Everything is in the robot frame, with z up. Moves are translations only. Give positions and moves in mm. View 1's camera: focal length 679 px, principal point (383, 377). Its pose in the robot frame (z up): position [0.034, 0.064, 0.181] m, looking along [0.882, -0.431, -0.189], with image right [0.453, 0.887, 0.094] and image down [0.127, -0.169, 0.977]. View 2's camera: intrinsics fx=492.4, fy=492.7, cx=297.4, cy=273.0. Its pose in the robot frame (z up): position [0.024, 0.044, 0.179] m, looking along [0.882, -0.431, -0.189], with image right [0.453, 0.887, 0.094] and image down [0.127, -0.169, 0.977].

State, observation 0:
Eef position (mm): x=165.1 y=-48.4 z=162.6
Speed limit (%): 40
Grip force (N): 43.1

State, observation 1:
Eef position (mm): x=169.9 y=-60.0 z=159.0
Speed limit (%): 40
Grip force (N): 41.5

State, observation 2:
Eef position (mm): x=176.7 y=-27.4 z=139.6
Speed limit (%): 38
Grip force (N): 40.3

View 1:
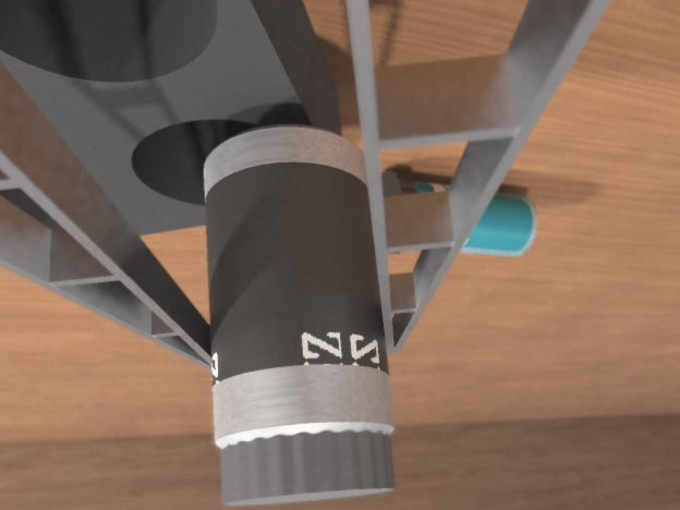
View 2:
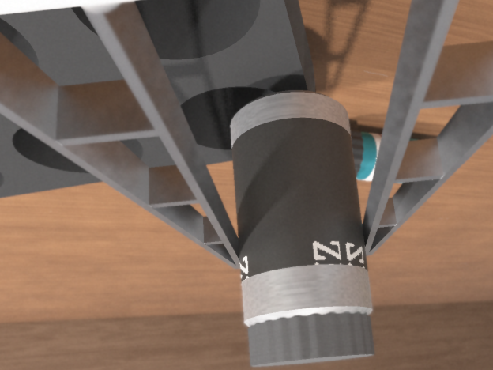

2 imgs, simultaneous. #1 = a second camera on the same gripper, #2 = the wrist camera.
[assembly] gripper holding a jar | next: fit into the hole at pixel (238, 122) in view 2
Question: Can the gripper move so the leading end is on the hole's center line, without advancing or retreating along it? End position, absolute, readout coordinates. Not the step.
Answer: x=179.9 y=-50.5 z=139.6
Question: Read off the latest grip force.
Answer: 40.3 N
